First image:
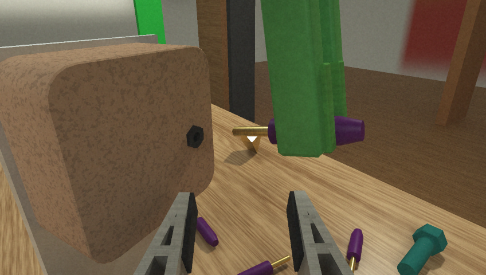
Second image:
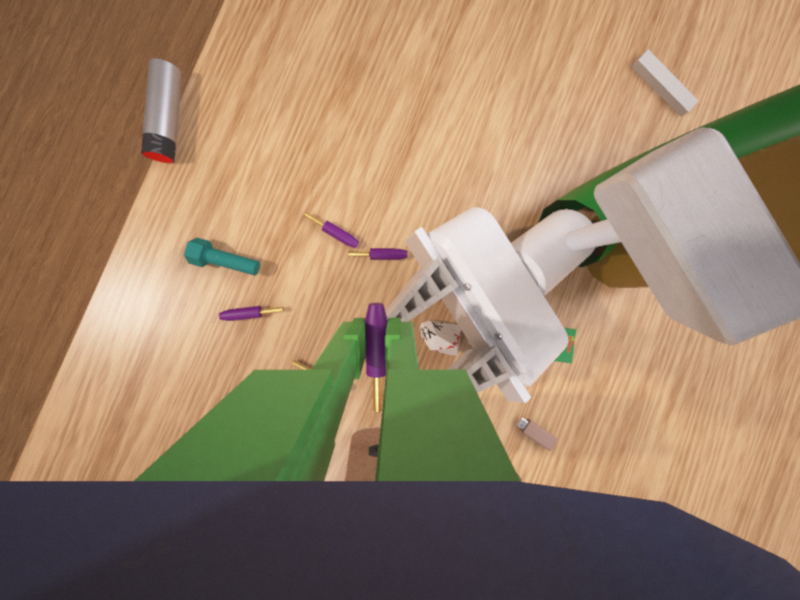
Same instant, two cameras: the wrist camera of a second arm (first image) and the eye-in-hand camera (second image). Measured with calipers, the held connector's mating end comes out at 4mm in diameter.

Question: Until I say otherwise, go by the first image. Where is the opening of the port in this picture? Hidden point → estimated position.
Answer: (196, 137)
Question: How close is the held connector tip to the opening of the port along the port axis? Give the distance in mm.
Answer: 19.8 mm
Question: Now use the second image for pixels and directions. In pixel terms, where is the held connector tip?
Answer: (377, 410)
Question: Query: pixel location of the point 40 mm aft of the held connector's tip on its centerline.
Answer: (376, 324)
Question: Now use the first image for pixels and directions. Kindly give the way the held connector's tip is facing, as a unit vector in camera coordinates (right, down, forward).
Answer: [-0.83, -0.01, 0.55]
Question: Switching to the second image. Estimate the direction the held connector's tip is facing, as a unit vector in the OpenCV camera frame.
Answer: [0.00, 0.98, 0.19]
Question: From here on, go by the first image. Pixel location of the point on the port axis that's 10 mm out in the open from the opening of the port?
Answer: (215, 141)
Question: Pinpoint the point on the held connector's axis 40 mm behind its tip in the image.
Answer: (333, 130)
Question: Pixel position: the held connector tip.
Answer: (234, 131)
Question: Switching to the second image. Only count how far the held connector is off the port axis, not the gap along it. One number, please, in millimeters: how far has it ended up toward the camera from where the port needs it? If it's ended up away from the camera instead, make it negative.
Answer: +6.7 mm
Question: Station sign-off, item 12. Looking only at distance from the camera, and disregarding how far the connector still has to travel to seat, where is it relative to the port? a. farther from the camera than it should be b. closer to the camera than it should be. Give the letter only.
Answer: b
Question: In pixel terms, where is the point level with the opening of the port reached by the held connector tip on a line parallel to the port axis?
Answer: (378, 455)
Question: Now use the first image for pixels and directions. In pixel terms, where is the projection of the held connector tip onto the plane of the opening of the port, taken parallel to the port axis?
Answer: (195, 123)
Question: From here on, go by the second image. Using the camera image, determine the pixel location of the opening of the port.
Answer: (378, 448)
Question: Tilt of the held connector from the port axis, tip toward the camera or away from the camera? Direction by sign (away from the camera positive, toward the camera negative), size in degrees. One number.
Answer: +12
